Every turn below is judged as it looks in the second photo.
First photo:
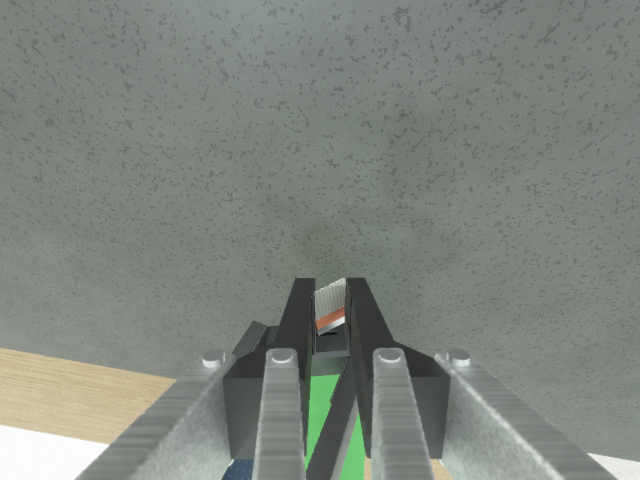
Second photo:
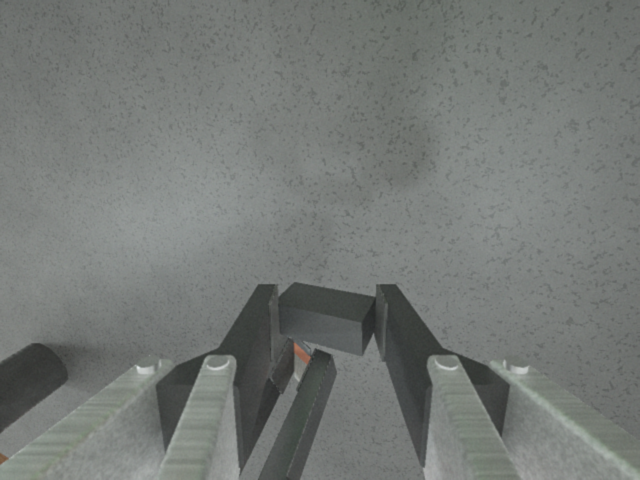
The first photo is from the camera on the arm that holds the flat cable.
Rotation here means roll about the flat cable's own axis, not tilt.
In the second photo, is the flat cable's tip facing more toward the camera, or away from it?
Toward
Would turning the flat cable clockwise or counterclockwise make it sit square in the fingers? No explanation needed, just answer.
Counterclockwise
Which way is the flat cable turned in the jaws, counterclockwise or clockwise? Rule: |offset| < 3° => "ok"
Clockwise
